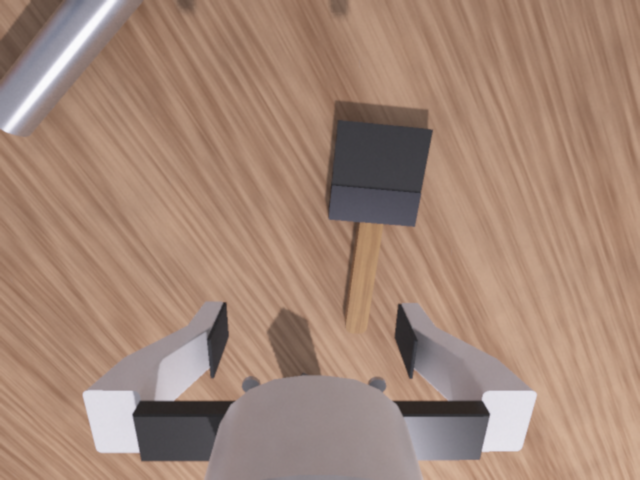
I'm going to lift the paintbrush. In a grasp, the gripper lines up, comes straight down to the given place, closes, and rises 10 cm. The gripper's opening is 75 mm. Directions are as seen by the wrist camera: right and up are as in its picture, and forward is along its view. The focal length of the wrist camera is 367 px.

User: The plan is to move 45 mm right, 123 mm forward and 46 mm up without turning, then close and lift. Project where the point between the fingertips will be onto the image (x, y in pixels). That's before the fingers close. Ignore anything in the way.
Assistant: [372, 227]

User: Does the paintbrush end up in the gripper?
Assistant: Yes

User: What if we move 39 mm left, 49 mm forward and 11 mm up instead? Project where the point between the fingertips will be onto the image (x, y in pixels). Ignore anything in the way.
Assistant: [248, 282]

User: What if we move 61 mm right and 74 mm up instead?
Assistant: [448, 155]

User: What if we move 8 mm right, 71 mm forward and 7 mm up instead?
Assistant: [328, 284]

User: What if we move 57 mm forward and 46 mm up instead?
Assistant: [314, 222]

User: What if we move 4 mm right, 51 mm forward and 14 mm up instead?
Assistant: [321, 277]

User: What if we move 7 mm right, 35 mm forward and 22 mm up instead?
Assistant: [326, 265]

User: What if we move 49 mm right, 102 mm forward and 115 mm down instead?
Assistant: [382, 448]

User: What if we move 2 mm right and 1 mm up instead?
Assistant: [316, 318]
